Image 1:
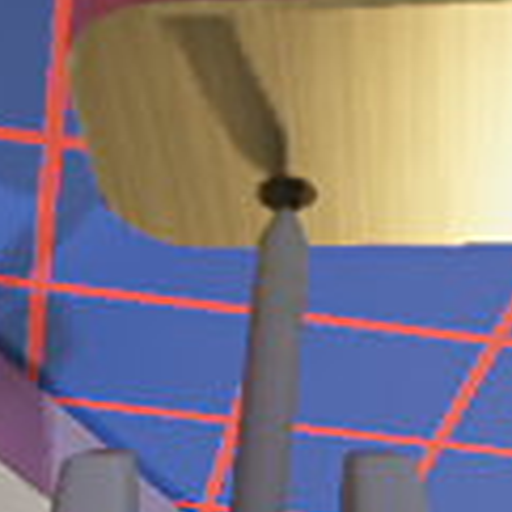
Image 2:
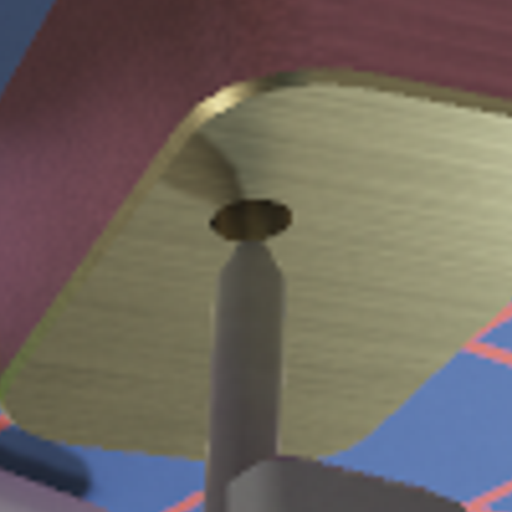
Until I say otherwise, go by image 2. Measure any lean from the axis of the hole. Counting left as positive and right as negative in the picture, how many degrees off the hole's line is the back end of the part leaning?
6°

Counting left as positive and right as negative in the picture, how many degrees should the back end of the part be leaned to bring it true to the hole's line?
-6°

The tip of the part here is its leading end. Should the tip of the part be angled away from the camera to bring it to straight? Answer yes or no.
no

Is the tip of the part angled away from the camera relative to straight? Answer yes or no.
yes

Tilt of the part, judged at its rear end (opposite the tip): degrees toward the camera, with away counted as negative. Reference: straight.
7°
